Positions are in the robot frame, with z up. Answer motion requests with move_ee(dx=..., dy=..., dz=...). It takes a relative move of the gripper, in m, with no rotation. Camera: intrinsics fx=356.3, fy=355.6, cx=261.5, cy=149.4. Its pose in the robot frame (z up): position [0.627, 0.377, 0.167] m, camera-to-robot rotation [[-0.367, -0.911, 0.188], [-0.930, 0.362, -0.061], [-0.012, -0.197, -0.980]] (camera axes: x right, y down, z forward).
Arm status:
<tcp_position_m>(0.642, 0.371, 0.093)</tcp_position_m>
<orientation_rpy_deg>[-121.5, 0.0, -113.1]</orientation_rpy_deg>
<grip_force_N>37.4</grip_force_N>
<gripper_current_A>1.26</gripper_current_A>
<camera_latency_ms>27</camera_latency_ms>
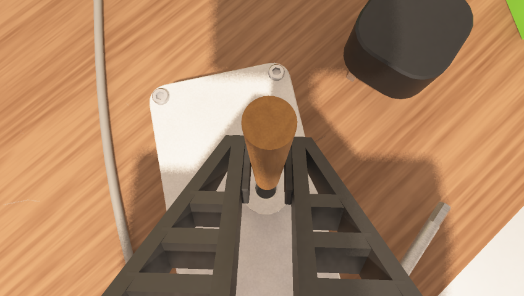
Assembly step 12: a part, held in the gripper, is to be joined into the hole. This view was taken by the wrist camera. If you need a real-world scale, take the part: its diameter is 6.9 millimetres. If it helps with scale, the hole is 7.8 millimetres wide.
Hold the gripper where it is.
move_ee(dx=0.000, dy=0.000, dz=0.000)
